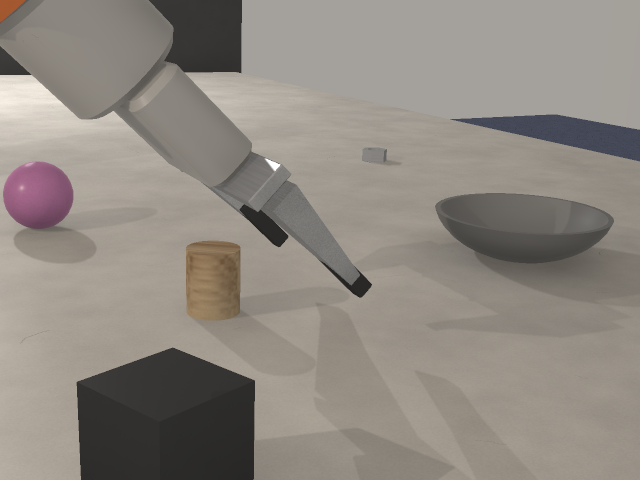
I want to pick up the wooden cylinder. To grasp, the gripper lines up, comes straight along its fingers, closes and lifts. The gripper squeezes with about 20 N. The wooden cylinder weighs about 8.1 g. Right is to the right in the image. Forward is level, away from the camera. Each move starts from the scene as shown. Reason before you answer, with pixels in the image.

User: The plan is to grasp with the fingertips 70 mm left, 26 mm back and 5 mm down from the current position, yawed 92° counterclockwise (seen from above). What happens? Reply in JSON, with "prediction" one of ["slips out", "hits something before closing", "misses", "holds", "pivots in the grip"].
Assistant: Open fingertips: [69, 297] and [233, 276]
Their height above the table: 16 mm
Way in: a finger hits the wooden cylinder at [238, 257].
Answer: {"prediction": "hits something before closing"}

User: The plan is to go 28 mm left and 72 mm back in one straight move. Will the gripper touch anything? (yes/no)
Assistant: Path of the gripper's tip: [318, 262] to [244, 314]
Height above the table: 21 mm to 21 mm
After 30 mm, a finger hits the wooden cylinder at [231, 242].
Answer: yes

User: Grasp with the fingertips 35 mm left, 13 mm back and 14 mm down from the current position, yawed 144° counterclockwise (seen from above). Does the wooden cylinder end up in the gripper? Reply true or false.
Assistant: Open fingertips: [216, 326] and [256, 273]
Their height above the table: 8 mm
Way in: clear.
The fingers overlap it by 3 mm from their tips.
They only catch its edge, so the first finger pushes it aside.
Answer: false

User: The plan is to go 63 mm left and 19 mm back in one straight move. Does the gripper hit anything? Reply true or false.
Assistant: Path of the gripper's tip: [318, 262] to [174, 271]
Height above the table: 21 mm to 21 mm
Nothing is in the way.
Answer: false

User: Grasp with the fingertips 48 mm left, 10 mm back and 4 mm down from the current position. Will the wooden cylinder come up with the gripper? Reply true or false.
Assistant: Open fingertips: [184, 252] and [242, 298]
Their height above the table: 18 mm
Way in: clear.
The fingers overlap it by 17 mm from their tips.
Width at the pads: 23 mm
Once gripped, the pads press on it head-on.
Weight: about 8.1 g
Center of mass: [213, 279]
The pads can hold that.
Answer: true

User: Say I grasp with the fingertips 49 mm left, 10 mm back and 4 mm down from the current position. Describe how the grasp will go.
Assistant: Open fingertips: [182, 252] and [239, 298]
Their height above the table: 18 mm
Way in: clear.
The fingers overlap it by 16 mm from their tips.
Width at the pads: 23 mm
Once gripped, the pads press on it head-on.
Weight: about 8.1 g
Center of mass: [213, 279]
The pads can hold that.
Answer: It's held firmly, and lifts cleanly.
